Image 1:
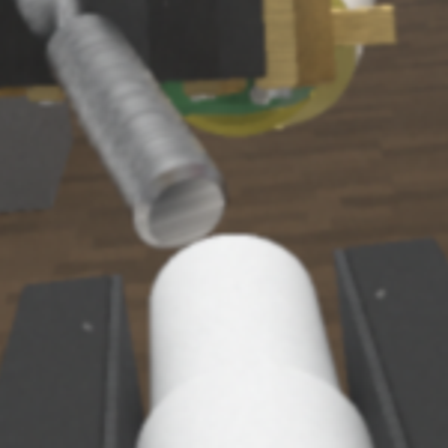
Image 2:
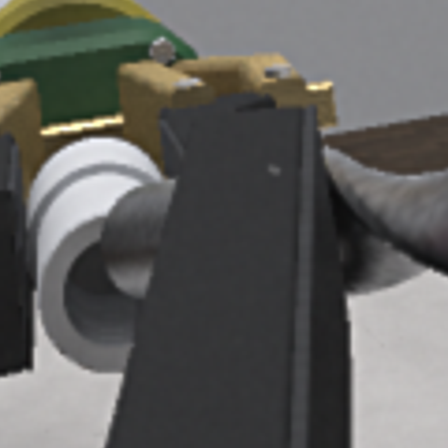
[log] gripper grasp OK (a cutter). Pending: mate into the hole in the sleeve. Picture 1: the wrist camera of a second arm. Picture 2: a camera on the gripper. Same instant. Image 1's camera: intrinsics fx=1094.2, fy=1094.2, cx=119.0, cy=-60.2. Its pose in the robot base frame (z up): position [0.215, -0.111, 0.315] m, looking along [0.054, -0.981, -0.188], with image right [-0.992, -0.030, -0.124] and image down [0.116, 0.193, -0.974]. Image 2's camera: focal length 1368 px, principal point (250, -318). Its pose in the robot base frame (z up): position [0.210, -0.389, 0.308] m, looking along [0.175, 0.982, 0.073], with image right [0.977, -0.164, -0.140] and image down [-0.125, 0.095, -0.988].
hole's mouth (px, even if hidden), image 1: (232, 307)
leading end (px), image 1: (185, 212)
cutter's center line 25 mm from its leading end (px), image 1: (117, 103)
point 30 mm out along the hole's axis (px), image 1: (215, 177)
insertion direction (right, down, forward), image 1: [-0.02, 0.27, -0.96]
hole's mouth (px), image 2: (115, 291)
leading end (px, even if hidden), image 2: (147, 241)
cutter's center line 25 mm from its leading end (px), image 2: (241, 231)
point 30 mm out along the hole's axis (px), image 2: (133, 373)
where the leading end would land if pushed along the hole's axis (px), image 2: (141, 223)
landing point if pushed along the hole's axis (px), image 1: (189, 255)
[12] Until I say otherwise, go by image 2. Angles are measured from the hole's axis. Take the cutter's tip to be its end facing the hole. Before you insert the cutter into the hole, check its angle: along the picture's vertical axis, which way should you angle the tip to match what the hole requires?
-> Up
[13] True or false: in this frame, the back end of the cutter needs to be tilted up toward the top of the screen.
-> False
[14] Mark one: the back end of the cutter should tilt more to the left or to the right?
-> left
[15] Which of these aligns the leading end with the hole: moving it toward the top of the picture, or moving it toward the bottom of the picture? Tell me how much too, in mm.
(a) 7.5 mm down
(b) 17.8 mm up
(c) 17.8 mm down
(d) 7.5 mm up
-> a
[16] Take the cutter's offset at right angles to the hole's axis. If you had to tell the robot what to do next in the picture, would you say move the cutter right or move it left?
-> I'd say move it left.
